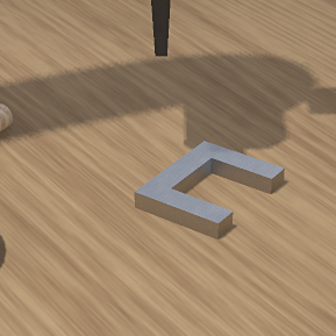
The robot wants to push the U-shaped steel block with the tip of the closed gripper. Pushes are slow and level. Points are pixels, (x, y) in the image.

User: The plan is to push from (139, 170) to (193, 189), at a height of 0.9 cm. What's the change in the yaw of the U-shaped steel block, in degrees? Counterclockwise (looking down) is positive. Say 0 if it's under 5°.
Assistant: 19
